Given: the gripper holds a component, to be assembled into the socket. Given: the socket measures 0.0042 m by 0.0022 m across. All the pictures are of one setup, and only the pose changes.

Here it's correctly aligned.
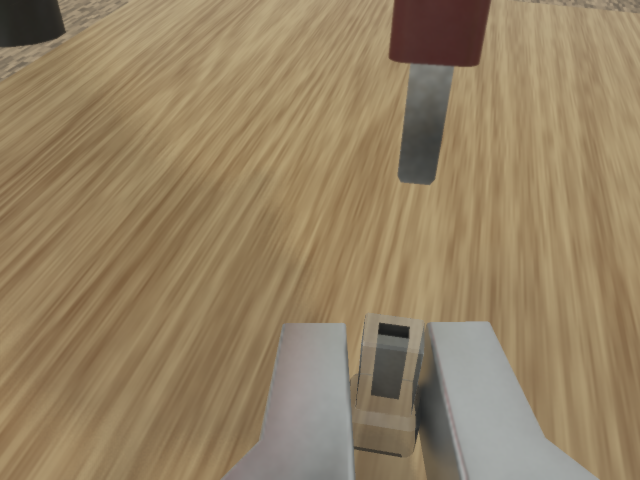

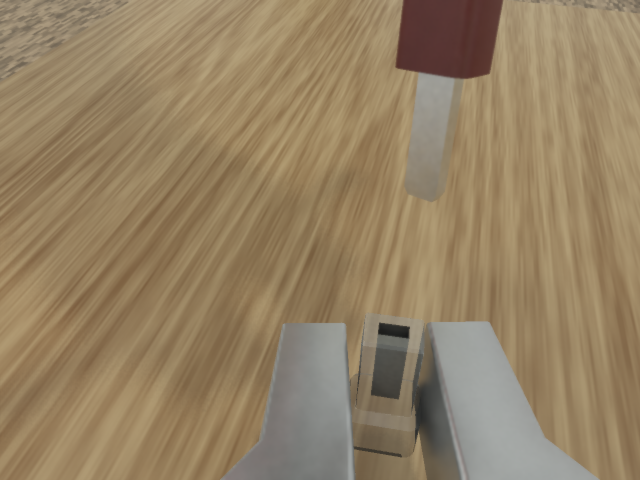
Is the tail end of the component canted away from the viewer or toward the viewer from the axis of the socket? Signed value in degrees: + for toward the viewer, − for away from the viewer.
-9
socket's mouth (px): (393, 330)
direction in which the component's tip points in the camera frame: [-0.04, 0.88, 0.47]

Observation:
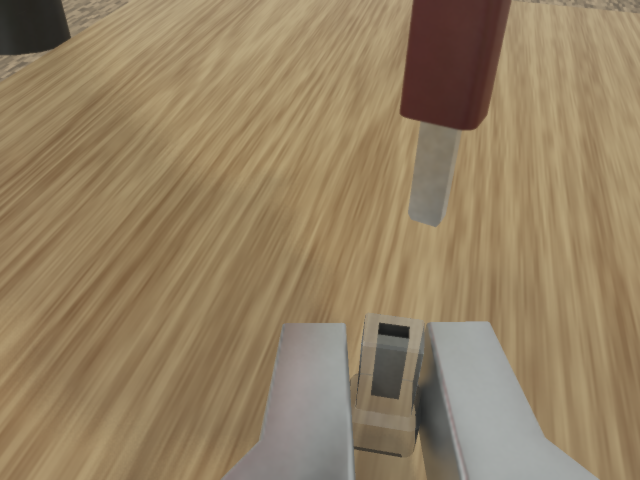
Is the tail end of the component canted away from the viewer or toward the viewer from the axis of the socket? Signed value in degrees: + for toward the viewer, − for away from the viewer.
0
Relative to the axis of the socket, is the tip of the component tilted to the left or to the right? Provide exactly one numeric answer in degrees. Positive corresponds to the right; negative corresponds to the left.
0
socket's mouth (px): (393, 330)
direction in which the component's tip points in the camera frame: [-0.01, 0.80, 0.60]

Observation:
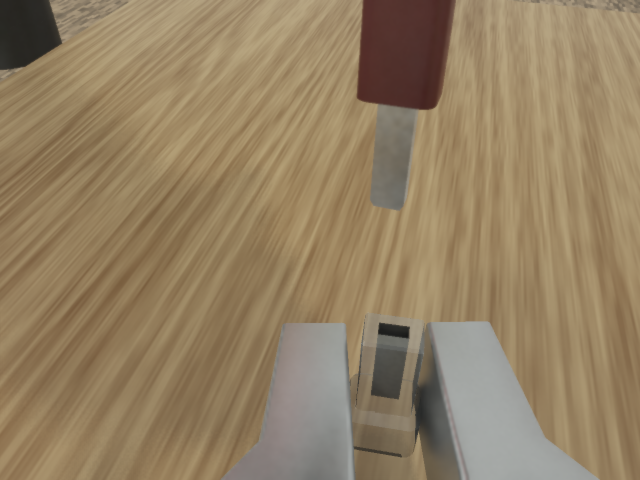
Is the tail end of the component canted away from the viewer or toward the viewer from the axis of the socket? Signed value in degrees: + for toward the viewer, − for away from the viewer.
0
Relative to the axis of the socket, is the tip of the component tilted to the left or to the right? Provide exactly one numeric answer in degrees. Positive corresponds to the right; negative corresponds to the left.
0
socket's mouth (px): (393, 330)
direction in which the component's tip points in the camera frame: [-0.01, 0.80, 0.60]

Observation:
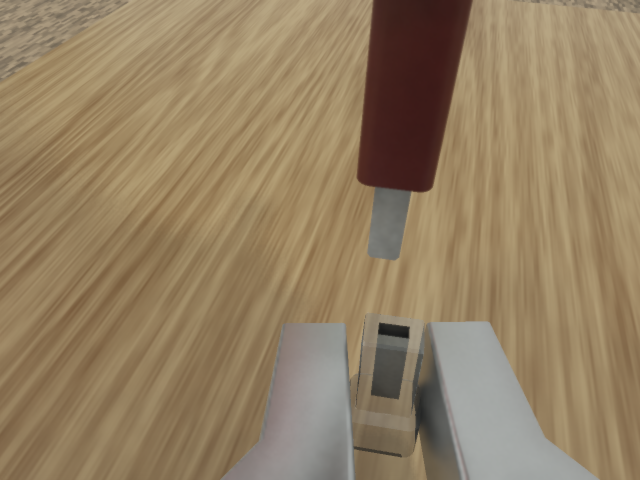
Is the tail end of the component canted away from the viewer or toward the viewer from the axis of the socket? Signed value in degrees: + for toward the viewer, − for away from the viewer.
9
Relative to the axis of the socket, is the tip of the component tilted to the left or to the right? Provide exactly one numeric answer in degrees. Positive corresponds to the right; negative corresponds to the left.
-2
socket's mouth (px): (393, 330)
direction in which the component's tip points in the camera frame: [-0.01, 0.70, 0.72]

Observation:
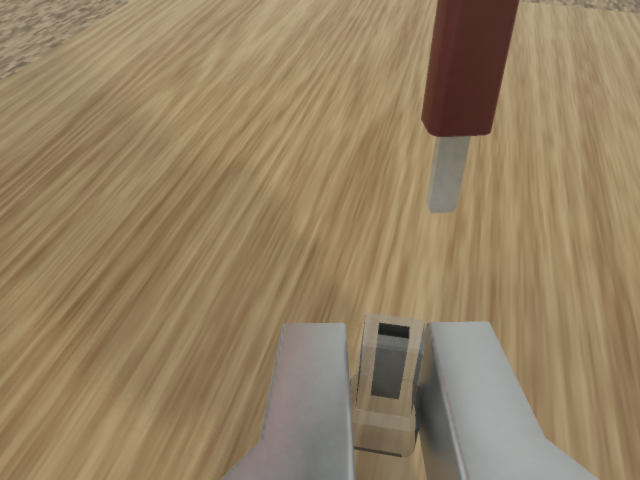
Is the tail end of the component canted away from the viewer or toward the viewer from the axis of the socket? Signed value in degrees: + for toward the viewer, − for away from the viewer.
2
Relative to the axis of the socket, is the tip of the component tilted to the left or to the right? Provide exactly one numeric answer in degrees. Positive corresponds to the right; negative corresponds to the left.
0
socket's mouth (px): (393, 330)
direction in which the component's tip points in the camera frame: [0.01, 0.78, 0.62]

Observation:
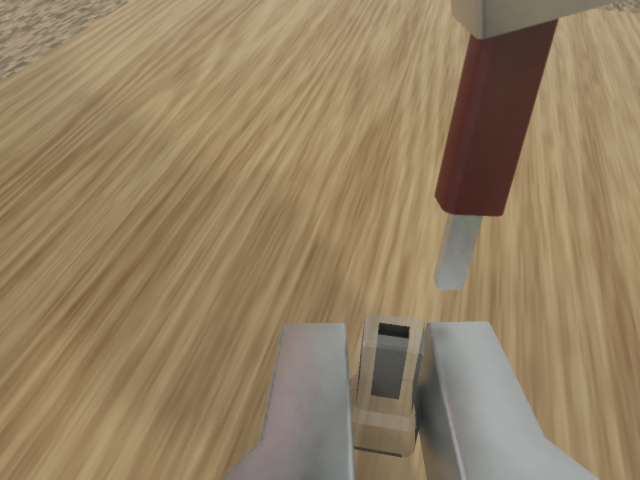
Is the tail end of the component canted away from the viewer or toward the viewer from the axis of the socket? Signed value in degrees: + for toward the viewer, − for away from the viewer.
-7
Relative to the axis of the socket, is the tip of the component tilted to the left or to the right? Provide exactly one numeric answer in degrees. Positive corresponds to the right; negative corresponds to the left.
-2
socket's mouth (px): (393, 330)
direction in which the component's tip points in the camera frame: [-0.08, 0.86, 0.51]

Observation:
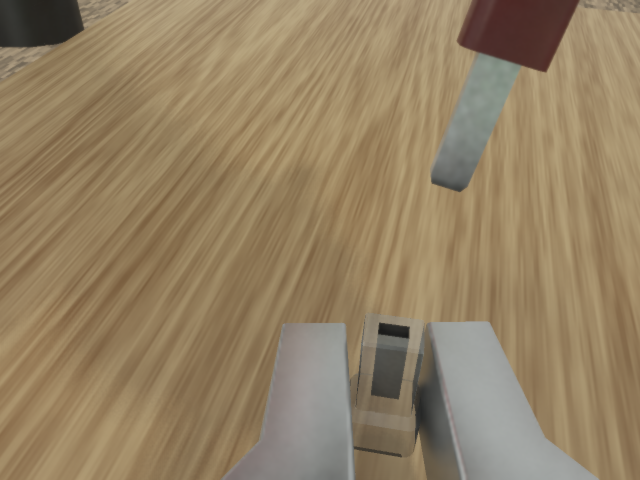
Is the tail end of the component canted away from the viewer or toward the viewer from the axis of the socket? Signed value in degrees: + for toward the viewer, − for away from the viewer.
-10
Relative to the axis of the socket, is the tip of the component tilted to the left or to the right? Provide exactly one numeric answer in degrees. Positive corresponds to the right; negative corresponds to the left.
-12
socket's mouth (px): (393, 330)
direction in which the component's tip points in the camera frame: [-0.26, 0.84, 0.48]
